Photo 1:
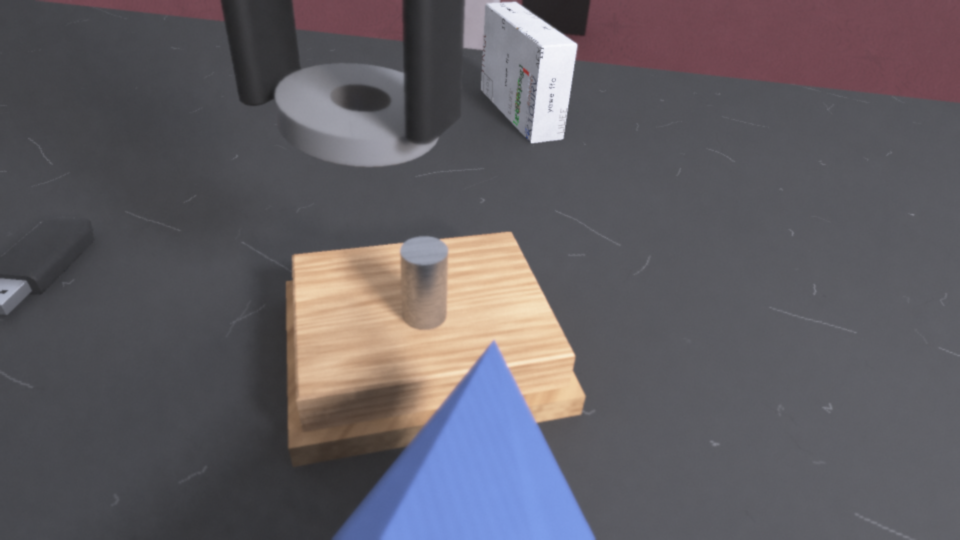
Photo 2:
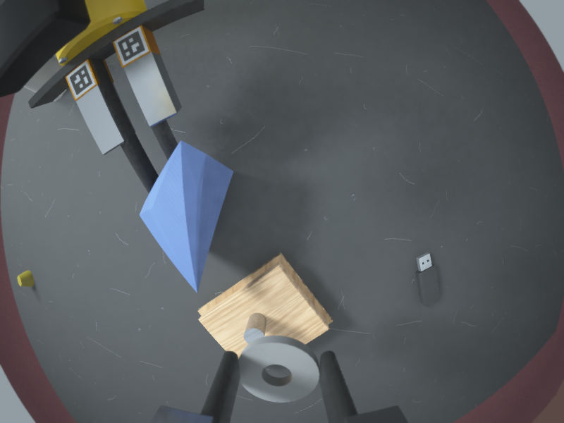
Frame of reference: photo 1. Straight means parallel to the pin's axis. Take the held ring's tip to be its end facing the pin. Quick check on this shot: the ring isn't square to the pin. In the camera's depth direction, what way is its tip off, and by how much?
Away from the camera, 3°
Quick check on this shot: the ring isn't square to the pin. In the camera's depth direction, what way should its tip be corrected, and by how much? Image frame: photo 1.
Toward the camera, 3°
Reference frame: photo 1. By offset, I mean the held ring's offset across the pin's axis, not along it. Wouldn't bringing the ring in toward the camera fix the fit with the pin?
Yes
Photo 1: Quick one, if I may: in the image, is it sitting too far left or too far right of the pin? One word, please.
left
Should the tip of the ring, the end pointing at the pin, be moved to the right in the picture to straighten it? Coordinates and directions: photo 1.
Yes
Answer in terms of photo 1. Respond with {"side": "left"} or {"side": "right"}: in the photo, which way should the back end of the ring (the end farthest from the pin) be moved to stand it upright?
{"side": "left"}
